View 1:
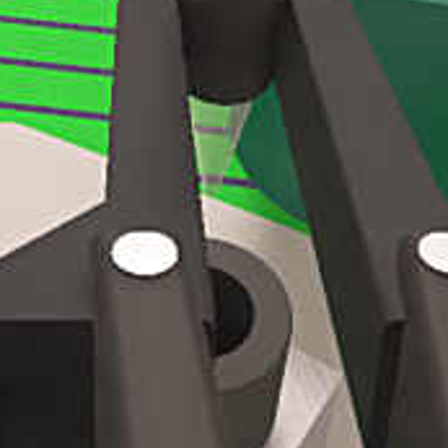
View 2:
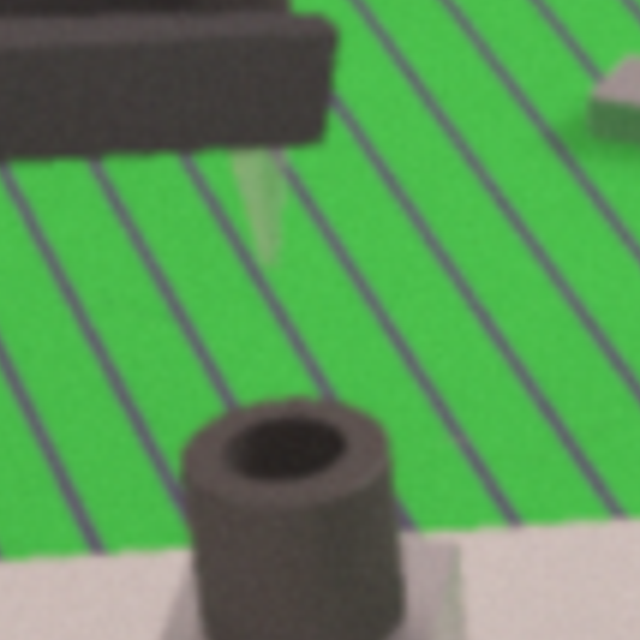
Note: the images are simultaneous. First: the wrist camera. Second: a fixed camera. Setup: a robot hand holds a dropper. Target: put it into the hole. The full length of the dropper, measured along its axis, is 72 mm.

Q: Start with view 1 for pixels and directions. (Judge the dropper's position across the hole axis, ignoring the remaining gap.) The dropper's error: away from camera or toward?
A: Away from the camera.
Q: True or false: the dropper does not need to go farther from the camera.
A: True
